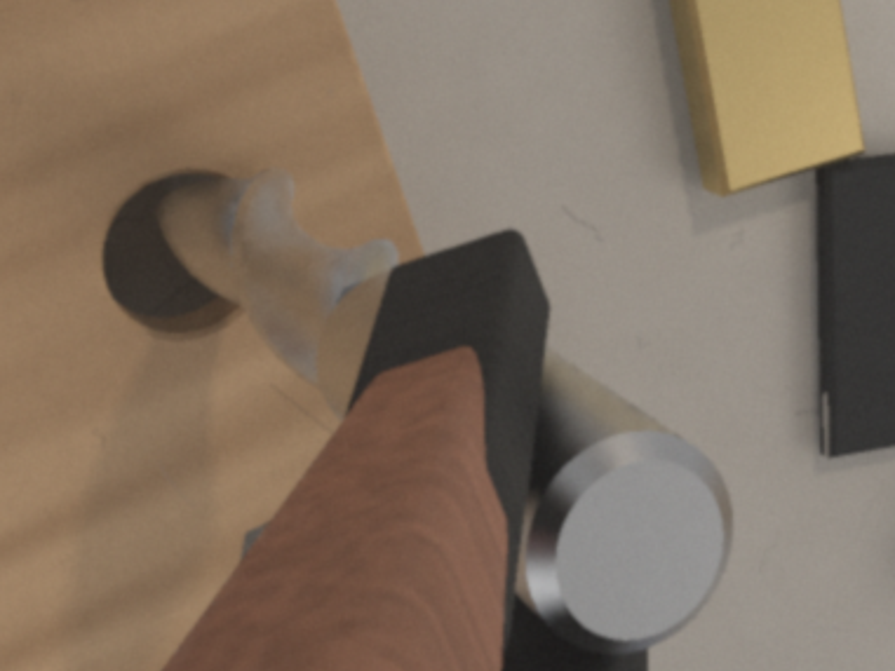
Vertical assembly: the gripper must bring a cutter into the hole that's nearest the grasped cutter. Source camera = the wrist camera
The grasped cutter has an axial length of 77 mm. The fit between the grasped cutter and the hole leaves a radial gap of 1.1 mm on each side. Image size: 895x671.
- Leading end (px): [222, 207]
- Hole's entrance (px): [185, 254]
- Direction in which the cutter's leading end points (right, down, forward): [-0.42, -0.08, 0.90]
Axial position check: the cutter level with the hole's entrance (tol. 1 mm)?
Yes
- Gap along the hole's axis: 0.1 mm
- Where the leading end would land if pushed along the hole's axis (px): [221, 207]
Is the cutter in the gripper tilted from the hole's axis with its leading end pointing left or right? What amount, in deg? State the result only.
0°
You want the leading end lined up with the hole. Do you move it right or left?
Left
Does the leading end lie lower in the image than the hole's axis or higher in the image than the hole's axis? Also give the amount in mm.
3.3 mm higher
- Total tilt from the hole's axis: 0°
